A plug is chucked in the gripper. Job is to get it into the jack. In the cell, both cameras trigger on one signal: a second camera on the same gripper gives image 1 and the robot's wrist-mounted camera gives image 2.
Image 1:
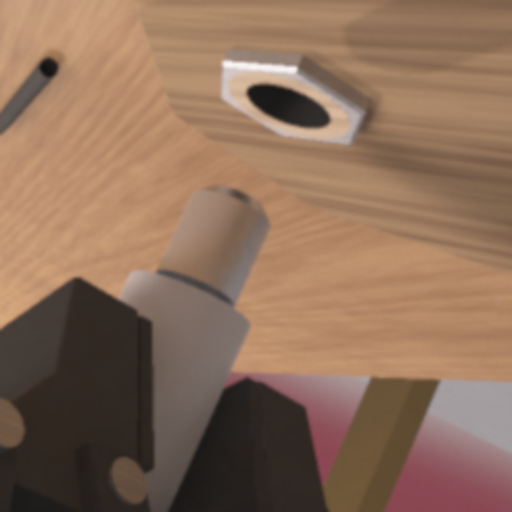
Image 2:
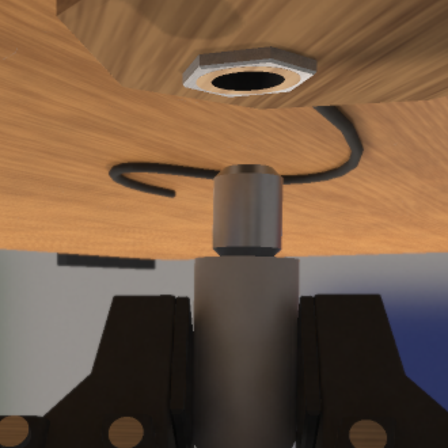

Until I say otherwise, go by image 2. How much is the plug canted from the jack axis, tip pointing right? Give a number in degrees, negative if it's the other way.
1
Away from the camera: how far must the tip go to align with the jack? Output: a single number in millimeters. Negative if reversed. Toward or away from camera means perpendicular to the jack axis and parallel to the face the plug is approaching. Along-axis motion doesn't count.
-1.9
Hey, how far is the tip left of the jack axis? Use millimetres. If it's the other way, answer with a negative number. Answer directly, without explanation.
0.0
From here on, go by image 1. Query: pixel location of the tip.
(236, 199)
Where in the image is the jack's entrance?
(288, 106)
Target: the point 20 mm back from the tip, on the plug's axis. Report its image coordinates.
(169, 344)
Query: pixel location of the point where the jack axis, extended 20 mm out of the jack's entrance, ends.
(222, 252)
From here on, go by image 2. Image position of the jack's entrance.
(247, 81)
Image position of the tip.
(248, 168)
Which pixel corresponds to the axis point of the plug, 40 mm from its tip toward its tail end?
(243, 427)
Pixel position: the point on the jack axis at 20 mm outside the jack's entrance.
(248, 213)
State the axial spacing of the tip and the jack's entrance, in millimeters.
12.8 mm
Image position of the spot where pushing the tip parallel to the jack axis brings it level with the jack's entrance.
(248, 84)
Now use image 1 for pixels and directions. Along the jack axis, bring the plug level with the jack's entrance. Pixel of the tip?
(277, 107)
